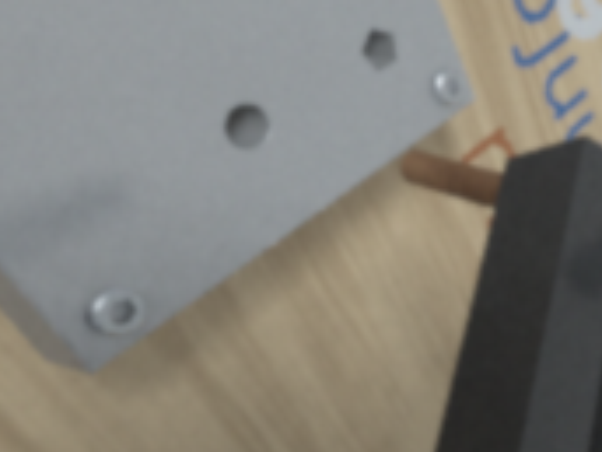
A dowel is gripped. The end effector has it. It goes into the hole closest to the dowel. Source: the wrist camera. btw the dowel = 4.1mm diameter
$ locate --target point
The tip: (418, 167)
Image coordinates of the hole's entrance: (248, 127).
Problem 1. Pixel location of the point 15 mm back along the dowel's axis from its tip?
(491, 189)
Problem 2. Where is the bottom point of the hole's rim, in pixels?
(244, 149)
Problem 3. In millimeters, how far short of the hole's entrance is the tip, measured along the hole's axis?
29.6 mm
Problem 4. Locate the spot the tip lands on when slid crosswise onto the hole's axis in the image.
(435, 161)
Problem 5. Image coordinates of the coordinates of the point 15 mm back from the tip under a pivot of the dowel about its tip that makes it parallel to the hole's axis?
(524, 187)
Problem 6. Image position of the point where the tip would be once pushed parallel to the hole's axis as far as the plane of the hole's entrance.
(228, 132)
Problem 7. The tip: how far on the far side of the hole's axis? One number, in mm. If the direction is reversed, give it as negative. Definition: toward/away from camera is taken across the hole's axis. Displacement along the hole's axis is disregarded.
-2.4
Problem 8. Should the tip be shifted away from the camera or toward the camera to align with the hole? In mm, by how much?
Away, 2.4 mm
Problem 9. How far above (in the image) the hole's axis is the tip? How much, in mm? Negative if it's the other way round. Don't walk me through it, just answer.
-1.1
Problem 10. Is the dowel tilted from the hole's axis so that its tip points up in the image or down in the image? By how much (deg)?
Up, 3 deg
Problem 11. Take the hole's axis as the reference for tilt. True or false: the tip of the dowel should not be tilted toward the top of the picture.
True
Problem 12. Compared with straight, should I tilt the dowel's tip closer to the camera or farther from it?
Closer to the camera.
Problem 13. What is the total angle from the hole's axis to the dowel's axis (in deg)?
17 deg
